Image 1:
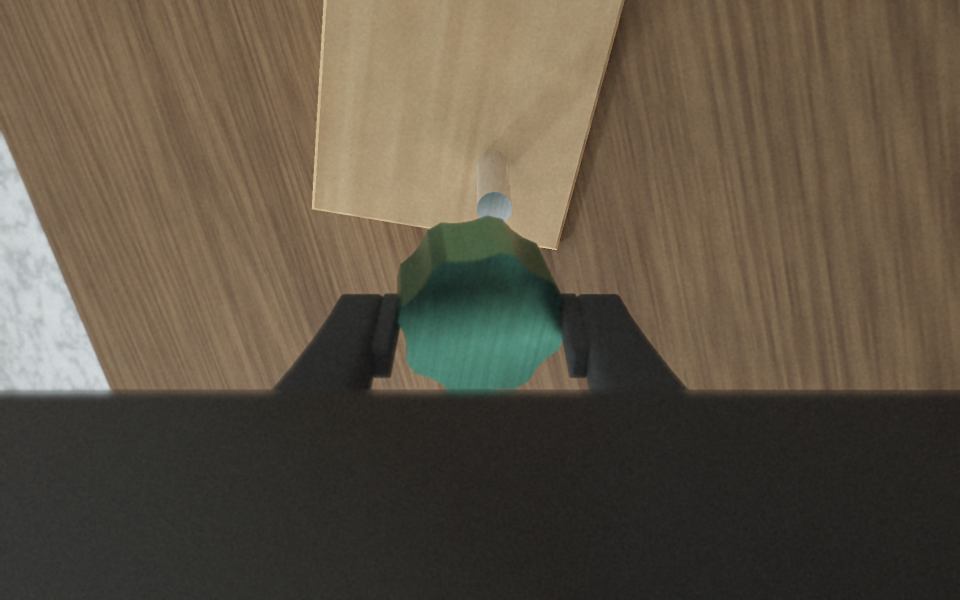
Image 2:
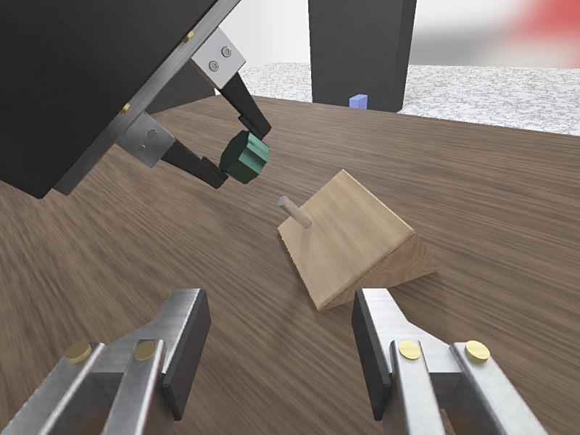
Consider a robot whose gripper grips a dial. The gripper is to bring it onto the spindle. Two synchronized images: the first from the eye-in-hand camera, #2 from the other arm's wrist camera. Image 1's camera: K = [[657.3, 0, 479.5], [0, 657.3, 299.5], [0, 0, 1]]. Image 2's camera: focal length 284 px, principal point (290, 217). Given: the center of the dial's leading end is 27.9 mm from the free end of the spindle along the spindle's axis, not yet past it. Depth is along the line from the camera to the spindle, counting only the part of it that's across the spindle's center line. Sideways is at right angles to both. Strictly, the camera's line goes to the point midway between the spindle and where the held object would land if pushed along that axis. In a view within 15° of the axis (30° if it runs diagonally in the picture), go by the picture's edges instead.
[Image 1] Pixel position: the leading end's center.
(472, 284)
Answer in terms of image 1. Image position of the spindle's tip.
(494, 208)
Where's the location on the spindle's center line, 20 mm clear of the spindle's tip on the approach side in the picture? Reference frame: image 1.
(496, 253)
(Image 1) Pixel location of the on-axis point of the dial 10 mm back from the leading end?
(480, 316)
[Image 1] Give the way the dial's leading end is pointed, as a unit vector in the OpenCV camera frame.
[-0.12, -0.50, 0.86]
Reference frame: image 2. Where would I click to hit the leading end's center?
(253, 164)
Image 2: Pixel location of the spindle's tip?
(282, 200)
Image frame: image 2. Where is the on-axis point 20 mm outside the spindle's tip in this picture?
(259, 180)
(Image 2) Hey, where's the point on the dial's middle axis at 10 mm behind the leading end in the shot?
(239, 153)
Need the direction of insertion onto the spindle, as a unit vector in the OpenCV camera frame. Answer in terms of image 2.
[0.60, 0.53, 0.60]
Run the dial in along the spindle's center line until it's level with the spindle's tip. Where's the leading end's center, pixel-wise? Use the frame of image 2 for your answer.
(285, 194)
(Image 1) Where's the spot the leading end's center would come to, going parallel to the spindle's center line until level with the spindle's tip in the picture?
(474, 217)
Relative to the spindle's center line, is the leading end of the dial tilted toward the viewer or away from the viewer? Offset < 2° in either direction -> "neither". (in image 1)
neither
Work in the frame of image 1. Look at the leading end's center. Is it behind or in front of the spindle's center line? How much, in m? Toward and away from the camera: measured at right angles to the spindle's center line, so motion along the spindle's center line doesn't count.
Behind, 0.002 m
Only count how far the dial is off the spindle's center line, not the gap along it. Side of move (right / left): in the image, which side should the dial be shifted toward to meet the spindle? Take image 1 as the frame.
Right
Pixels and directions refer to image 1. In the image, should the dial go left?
No
